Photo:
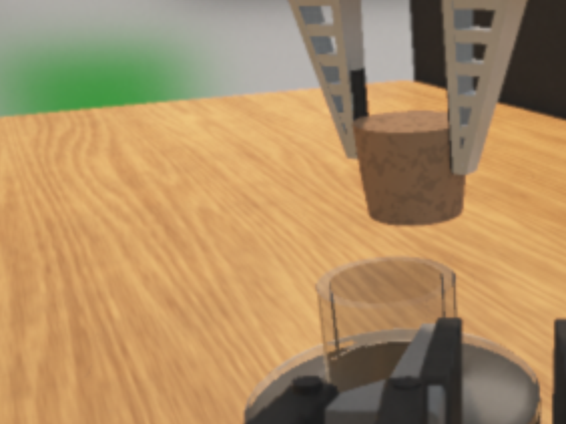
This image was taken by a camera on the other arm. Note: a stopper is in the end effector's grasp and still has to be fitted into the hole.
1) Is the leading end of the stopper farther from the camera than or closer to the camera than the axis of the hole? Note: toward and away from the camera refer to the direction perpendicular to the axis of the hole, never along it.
Farther
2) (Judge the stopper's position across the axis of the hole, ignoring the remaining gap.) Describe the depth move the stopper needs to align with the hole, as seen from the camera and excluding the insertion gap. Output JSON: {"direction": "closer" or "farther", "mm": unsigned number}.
{"direction": "closer", "mm": 16.8}
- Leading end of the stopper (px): (416, 211)
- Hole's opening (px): (386, 280)
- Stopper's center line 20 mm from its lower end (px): (411, 133)
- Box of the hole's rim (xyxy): [329, 260, 443, 303]
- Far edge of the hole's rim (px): (386, 260)
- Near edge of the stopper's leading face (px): (418, 226)
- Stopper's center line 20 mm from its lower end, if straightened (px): (411, 133)
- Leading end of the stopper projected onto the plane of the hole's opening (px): (418, 254)
